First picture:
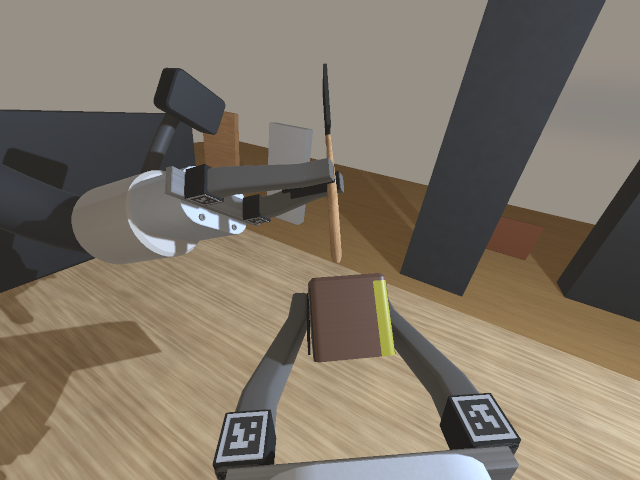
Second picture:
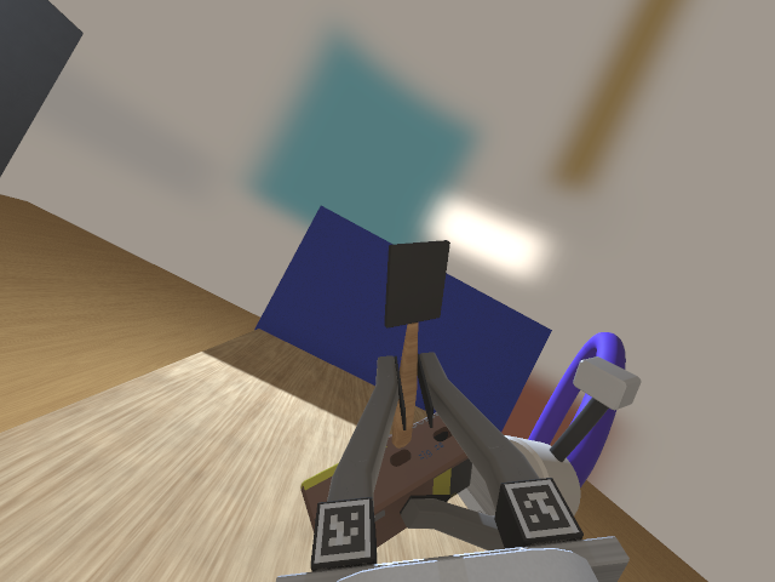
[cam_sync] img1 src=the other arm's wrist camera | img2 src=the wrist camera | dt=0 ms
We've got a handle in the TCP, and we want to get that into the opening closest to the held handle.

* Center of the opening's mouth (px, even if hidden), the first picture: [338, 281]
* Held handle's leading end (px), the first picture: [336, 262]
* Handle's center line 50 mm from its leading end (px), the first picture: [331, 185]
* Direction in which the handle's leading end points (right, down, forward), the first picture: [0.06, 0.99, -0.09]
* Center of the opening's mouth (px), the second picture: [400, 457]
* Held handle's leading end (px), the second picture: [401, 444]
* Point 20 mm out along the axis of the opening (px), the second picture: [399, 435]
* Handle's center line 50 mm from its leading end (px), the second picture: [407, 376]
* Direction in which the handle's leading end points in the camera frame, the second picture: [-0.05, 0.91, 0.40]
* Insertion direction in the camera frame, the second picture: [0.05, 0.88, 0.47]
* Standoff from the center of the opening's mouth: 12 mm
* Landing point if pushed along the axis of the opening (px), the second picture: [401, 457]
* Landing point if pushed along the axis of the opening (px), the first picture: [338, 280]
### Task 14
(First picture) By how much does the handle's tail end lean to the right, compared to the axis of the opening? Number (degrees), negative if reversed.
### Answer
1
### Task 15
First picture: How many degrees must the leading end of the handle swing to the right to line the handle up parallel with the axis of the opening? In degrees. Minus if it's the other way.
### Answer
1
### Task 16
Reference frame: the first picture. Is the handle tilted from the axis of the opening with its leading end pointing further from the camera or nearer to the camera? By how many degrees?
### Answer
Further, 7°
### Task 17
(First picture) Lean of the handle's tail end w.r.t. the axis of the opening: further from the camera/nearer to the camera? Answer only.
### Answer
Nearer
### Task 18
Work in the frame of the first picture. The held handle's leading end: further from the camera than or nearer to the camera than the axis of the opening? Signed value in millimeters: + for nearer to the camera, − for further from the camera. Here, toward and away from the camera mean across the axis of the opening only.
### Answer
1
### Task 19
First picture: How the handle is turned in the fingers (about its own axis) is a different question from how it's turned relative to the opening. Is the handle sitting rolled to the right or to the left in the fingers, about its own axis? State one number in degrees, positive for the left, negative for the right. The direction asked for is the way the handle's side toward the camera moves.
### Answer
-21
